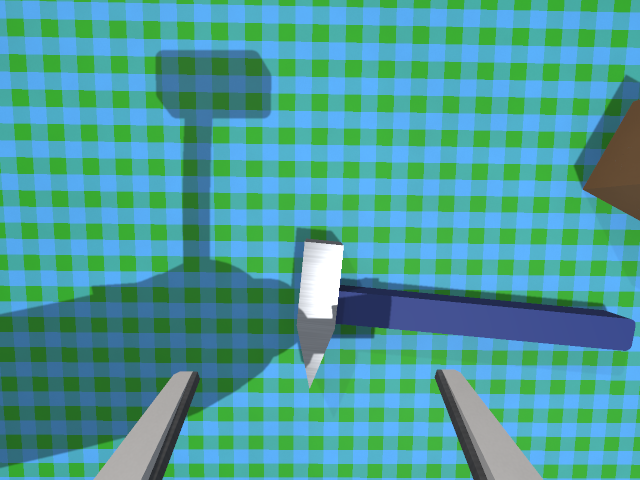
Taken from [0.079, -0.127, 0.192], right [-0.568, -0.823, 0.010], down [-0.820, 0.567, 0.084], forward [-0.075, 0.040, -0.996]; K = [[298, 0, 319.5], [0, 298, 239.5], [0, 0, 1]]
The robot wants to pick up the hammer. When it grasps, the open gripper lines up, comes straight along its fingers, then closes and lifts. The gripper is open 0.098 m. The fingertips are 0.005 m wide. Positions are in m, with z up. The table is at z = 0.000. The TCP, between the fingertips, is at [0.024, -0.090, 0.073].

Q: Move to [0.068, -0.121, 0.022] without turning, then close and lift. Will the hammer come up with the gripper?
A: No.
